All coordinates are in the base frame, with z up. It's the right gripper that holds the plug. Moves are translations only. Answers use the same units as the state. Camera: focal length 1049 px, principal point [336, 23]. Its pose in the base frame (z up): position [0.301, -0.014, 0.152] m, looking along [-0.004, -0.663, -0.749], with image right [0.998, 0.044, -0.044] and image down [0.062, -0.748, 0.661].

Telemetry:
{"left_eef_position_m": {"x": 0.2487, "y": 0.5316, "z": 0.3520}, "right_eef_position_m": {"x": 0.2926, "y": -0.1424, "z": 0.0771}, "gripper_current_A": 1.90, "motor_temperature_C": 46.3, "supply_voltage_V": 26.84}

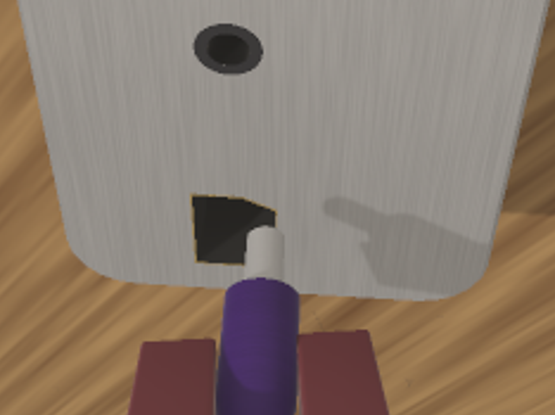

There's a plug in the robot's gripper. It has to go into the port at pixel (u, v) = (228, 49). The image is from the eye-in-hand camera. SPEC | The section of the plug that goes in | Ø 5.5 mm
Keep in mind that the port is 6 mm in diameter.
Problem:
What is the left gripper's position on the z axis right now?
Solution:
0.3520 m
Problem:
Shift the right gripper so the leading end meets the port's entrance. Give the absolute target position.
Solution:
{"x": 0.2864, "y": -0.1156, "z": 0.0669}
